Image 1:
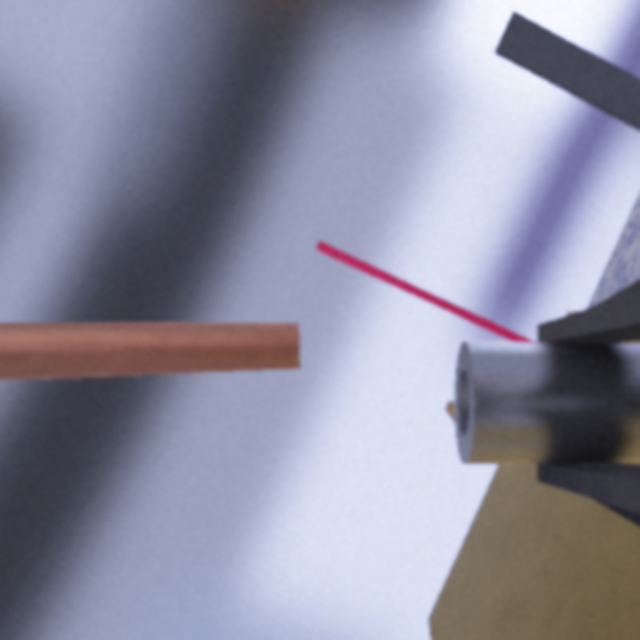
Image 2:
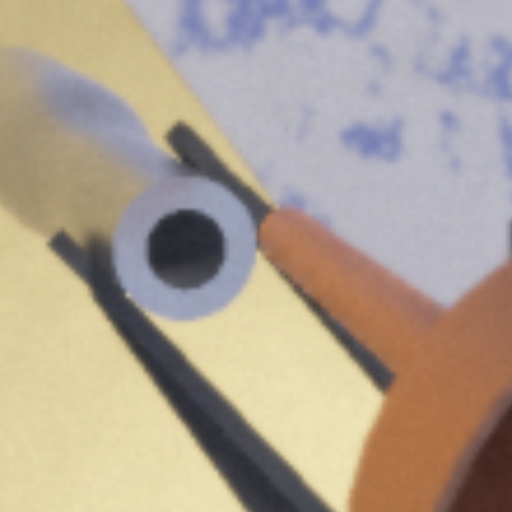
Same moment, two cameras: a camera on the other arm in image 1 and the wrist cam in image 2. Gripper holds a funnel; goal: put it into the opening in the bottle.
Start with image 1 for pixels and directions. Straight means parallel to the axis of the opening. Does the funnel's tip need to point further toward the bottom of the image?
Yes
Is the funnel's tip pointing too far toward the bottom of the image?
No
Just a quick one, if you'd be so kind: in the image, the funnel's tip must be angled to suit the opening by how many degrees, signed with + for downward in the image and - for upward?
+2.0°
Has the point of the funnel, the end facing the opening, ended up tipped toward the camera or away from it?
Away from it
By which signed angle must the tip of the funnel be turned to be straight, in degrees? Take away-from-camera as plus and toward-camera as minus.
-1.8°
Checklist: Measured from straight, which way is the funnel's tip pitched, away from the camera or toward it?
The tip is pitched 1.8° away from the camera.
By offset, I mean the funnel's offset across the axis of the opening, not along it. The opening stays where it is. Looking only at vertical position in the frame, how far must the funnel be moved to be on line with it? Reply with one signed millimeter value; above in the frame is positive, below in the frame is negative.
-6.8 mm
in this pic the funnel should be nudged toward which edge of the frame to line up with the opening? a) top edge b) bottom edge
b
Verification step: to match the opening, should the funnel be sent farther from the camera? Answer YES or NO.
NO
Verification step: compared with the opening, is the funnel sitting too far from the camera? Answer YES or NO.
YES
